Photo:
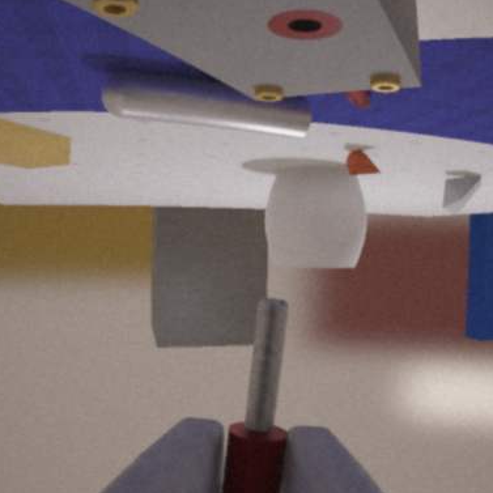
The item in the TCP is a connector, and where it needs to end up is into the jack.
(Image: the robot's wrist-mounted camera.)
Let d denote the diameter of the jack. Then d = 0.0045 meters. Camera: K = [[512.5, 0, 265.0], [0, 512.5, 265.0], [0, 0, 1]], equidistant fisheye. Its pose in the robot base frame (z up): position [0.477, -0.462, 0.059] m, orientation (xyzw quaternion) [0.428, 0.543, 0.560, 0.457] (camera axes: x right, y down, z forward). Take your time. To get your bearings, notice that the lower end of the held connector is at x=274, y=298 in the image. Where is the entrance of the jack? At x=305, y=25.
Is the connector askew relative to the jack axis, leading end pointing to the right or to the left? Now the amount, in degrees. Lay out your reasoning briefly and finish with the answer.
Leading end at x=274, y=298
20 mm back along its center line: x=256, y=444
If it were straight, that would be at x=271, y=442
The difference has a component of 14.3 px to the left
At about 7.33 px/mm, that's 14.3 / 7.33 = 2.0 mm
Its rear end leans asin(2.0 / 20) = 6° that way, so its leading end points to the right
Final answer: 6° right
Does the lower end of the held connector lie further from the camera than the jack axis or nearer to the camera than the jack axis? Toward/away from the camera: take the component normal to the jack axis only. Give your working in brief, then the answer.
Leading end at x=274, y=298, jack at x=305, y=25
Gap along the axis ≈ 35.7 mm
Pushed straight in, it lands at x=278, y=35
Its miss has a component of 10.5 px further from the camera
Scale that way ≈ 2.93 px/mm
Offset = 10.5 / 2.93 = 3.6 mm
Final answer: Further
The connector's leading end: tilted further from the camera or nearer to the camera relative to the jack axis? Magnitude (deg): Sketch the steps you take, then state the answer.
If it were straight, the connector would be seen about 96° from end-on
It's seen about 93° from end-on
Its rear end leans 96 - 93 = 3° nearer to the camera, so its leading end points further from the camera
Final answer: 3° further
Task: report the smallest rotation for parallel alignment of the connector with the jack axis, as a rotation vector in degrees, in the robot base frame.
[-6, 2, 0]
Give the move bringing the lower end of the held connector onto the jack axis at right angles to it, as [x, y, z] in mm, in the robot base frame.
[-4.4, 2.5, 0.0]
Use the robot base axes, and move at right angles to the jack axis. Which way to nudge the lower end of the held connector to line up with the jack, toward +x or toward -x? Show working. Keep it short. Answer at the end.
Move to the right ≈ 3.5 mm, along [-0.26, 0.97, 0.00]
Move further from the camera ≈ -3.6 mm, along [0.97, 0.26, 0.00]
x: 3.5 × -0.26 + -3.6 × 0.97 = -4.4 mm
Final answer: -x
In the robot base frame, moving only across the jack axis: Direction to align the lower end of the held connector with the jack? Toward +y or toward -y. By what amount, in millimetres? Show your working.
Move to the right ≈ 3.5 mm, along [-0.26, 0.97, 0.00]
Move further from the camera ≈ -3.6 mm, along [0.97, 0.26, 0.00]
y: 3.5 × 0.97 + -3.6 × 0.26 = 2.5 mm
Final answer: 2.5 mm +y
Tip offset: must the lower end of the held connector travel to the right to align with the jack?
Yes
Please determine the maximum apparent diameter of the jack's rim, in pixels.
35
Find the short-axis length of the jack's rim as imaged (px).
14
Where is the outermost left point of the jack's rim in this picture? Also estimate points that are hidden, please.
x=287, y=25
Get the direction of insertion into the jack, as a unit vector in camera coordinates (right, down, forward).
[0.02, -1.00, -0.04]
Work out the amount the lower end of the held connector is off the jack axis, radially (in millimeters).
5.0
